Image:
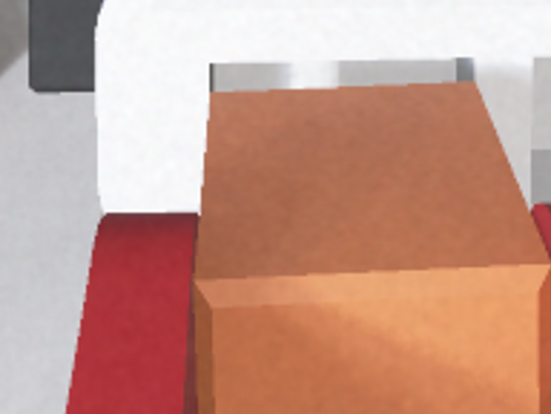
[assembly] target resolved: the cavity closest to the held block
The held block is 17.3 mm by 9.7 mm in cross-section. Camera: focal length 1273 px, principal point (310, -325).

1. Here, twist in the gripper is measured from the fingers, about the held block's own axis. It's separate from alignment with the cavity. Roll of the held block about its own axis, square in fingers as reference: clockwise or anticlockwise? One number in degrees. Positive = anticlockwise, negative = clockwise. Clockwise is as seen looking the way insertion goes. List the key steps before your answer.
Across its leading end, its midline runs from (225, 157) to (461, 147)
Square in the fingers, that would run from (225, 154) to (461, 149)
So it's rolled about 1° anticlockwise
=> 1
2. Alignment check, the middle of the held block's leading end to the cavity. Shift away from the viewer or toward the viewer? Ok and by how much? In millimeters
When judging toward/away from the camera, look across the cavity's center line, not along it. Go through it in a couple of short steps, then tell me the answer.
Leading end at (343, 152), cavity at (342, 134)
Gap along the axis ≈ 2.9 mm
Pushed straight in, it lands at (341, 132)
Its miss has a component of 2.5 px toward the viewer
Scale that way ≈ 14.1 px/mm
Offset = 2.5 / 14.1 = 0.2 mm
=> 0.2 mm away
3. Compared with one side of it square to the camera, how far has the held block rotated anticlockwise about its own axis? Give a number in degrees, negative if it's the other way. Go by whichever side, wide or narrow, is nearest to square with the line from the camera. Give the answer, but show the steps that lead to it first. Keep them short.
Across its leading end, its midline runs from (225, 157) to (461, 147)
Square to the camera, that would run from (227, 170) to (460, 133)
So it's rolled about 7° clockwise
=> -7
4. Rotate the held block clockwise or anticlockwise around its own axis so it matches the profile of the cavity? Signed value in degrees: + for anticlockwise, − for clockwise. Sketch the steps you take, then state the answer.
Across its leading end, its midline runs from (225, 157) to (461, 147)
Matched to the cavity, that would run from (225, 154) to (461, 149)
So it's rolled about 1° anticlockwise
=> -1
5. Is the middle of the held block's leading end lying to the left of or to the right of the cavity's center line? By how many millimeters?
0.1 mm left
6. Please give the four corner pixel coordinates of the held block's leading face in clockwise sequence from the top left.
(224, 99), (460, 89), (461, 204), (227, 215)
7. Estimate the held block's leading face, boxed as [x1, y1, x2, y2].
[224, 89, 461, 215]
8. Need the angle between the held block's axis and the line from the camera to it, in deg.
26
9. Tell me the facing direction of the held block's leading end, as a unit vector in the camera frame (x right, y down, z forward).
[-0.04, -0.09, 0.99]
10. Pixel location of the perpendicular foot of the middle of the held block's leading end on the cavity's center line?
(345, 154)
